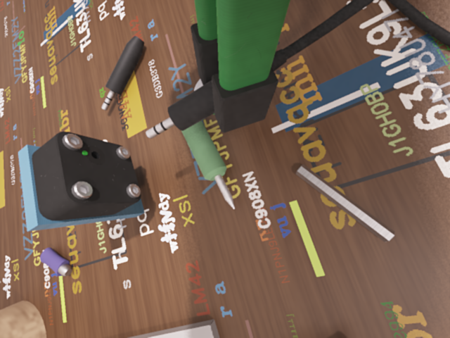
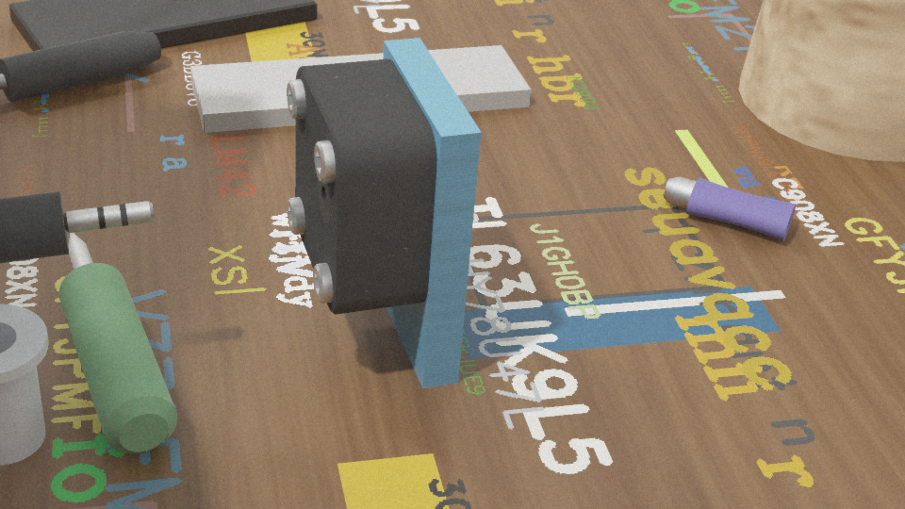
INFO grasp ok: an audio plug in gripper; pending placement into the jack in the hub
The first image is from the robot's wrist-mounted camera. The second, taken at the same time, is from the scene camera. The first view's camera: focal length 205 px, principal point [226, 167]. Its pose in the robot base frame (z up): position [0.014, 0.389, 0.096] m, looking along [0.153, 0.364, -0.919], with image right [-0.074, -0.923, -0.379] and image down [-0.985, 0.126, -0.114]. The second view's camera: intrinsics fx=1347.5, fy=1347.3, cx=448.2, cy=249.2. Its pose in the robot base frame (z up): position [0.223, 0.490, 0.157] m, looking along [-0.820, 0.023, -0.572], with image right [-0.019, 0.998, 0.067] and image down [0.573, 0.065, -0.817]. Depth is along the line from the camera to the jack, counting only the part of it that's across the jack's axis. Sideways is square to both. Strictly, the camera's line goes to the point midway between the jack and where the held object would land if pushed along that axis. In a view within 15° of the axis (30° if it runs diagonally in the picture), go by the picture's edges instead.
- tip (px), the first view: [148, 135]
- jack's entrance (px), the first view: [95, 155]
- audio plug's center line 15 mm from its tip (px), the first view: [178, 117]
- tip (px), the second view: [153, 211]
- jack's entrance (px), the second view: [324, 196]
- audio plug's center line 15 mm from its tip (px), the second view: [57, 223]
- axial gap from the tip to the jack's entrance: 27.3 mm
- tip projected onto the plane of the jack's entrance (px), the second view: [317, 192]
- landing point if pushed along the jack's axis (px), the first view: [102, 165]

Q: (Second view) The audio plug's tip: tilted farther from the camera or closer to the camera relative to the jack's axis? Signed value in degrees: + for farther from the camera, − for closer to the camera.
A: -2.4

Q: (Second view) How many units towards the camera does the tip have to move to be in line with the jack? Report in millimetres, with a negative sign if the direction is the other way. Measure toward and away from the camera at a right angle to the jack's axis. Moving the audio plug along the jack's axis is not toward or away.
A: 5.2

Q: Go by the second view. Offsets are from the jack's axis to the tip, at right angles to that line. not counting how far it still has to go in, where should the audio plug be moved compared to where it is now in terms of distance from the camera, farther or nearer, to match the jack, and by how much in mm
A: nearer, 5.2 mm

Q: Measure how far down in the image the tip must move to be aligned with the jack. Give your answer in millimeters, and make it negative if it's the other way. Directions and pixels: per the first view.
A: -5.1
